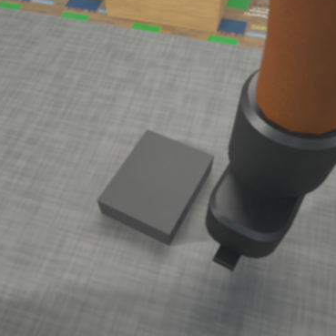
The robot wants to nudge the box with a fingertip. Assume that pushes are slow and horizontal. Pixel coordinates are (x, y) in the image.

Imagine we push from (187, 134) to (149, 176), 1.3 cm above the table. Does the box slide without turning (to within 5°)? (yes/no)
no
